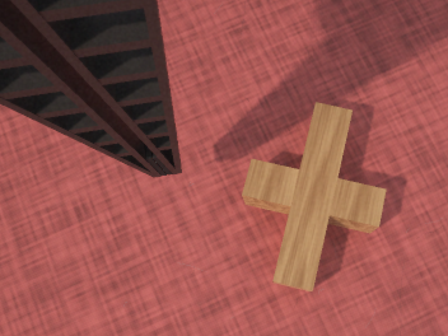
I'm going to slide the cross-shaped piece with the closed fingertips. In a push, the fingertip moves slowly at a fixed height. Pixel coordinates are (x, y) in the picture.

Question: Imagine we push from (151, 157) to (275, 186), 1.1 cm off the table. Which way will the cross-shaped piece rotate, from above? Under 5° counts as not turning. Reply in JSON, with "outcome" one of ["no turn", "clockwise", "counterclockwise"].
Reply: {"outcome": "no turn"}
